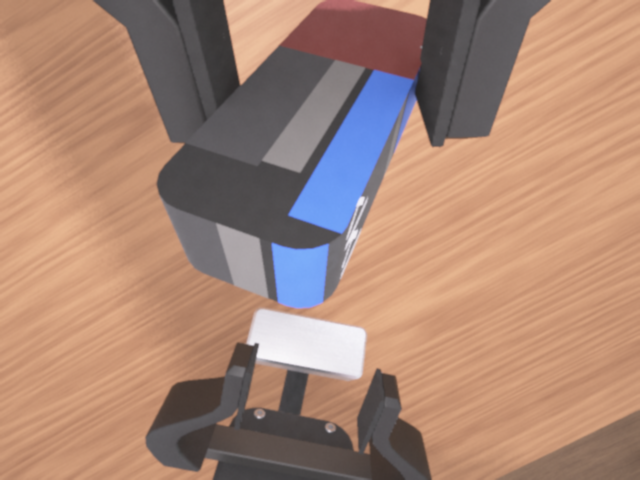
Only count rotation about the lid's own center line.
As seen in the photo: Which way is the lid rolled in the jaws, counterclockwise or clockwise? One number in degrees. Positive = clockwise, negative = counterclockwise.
22
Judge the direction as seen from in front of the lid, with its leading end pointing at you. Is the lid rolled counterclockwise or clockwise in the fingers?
Counterclockwise
